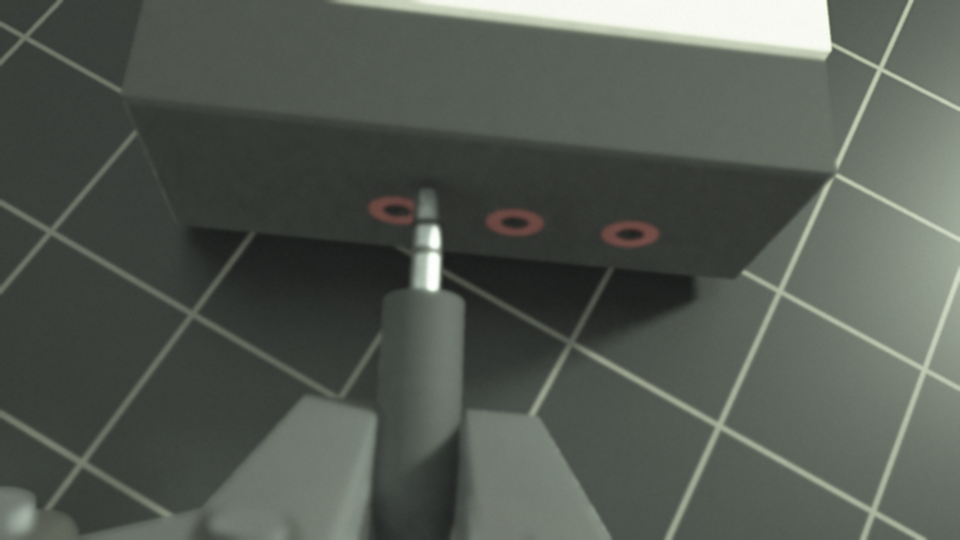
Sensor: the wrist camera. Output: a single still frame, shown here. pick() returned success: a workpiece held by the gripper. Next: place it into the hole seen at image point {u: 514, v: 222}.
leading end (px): (429,191)
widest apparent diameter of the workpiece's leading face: 21 px
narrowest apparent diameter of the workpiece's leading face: 9 px
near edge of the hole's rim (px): (515,216)
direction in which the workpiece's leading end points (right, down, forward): [0.02, -0.93, 0.38]
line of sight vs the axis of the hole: 64.0°
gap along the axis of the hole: 1.3 mm
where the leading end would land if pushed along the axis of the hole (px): (429,182)
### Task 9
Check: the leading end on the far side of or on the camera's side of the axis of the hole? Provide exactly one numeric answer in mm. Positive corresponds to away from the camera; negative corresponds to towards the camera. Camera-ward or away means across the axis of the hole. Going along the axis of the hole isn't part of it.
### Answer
-9.4
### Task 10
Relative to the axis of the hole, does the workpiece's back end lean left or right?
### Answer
right
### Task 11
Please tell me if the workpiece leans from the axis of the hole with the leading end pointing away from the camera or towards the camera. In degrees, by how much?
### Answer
towards, 0.8°
